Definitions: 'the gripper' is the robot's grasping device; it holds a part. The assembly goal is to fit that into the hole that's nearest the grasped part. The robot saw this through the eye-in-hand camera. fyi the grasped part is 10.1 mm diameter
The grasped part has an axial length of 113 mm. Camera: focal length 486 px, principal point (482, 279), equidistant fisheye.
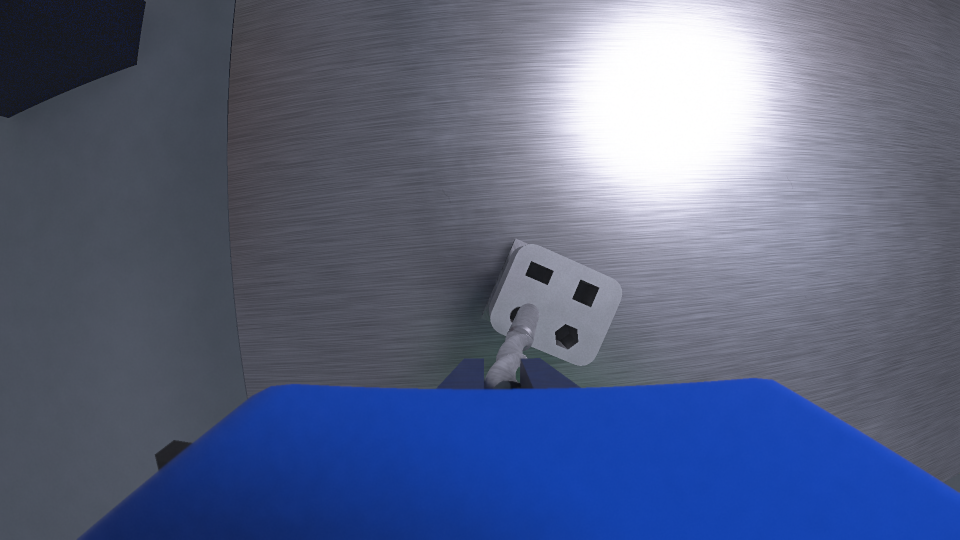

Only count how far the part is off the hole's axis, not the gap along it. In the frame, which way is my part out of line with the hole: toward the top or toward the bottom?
top
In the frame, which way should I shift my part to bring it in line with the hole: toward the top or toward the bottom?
bottom
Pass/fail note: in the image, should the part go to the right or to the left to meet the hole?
To the left
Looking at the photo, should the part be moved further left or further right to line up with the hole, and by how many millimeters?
Further left, 1.9 mm
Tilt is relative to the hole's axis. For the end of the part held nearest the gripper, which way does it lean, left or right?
left
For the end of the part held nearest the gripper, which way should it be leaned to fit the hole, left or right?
right
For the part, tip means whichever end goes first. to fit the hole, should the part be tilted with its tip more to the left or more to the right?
left
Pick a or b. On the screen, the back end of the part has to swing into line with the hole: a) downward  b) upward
b
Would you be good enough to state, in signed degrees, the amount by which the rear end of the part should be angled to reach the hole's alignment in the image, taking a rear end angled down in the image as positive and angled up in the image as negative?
-4°
